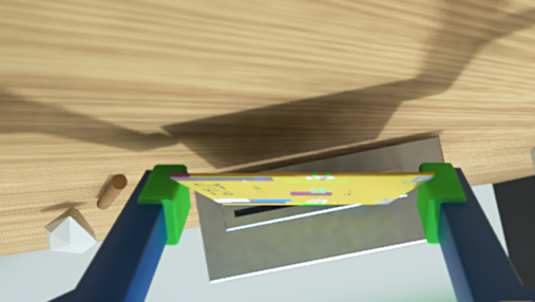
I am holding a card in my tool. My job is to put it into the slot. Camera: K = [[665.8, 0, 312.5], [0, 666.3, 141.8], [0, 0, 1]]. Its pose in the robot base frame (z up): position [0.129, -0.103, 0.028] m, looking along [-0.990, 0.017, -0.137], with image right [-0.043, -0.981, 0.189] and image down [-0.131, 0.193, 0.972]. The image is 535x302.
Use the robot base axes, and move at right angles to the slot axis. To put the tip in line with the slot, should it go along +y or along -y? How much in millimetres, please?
-y, 2.7 mm
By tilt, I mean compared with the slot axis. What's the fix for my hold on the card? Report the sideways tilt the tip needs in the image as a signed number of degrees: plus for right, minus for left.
3°
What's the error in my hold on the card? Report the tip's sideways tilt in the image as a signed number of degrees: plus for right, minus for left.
-3°
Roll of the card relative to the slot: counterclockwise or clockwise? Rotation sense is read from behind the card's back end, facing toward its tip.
clockwise
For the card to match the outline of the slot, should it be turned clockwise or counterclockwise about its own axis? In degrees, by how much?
counterclockwise, 11°
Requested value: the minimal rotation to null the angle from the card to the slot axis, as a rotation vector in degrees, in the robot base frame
[0, -1, 3]
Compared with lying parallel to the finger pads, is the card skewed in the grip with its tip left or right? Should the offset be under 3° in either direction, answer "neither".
neither
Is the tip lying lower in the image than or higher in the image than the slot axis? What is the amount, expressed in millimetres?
lower, 1.9 mm
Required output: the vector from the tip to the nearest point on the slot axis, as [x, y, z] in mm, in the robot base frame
[0.0, -2.7, -1.4]
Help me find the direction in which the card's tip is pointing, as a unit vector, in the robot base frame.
[-1.00, 0.05, 0.02]
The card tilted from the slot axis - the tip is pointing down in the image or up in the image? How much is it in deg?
down, 2°
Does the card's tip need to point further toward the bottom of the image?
No
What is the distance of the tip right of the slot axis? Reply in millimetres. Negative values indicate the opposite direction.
-2.4
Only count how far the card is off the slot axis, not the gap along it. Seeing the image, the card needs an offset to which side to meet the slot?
The right
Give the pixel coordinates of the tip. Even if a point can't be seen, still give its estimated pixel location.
(305, 203)
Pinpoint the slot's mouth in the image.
(313, 198)
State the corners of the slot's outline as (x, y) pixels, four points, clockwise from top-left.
(233, 210), (392, 179), (394, 186), (235, 217)
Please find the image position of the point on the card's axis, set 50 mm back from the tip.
(303, 190)
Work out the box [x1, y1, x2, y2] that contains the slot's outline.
[233, 179, 394, 217]
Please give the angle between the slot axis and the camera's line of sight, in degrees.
4°
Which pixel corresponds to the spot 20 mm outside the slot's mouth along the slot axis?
(311, 195)
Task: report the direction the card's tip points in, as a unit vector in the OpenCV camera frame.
[0.00, 0.16, 0.99]
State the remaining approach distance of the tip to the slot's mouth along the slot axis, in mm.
Unclear when looking along the axis: about 4 to 28 mm. A look from the side would help.
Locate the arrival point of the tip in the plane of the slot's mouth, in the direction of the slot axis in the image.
(306, 204)
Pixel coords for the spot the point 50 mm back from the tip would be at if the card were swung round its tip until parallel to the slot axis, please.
(294, 195)
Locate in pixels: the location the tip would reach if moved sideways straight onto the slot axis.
(312, 197)
